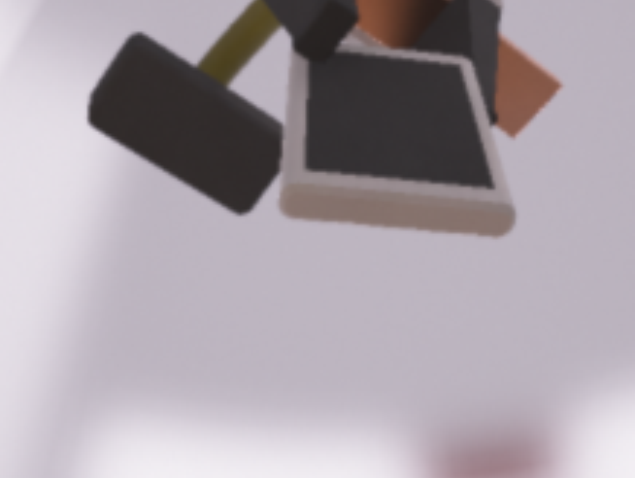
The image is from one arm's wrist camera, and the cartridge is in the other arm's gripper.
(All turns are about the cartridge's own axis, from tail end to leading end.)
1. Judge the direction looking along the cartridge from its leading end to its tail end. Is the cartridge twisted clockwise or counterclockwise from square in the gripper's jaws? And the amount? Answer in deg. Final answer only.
counterclockwise, 31°
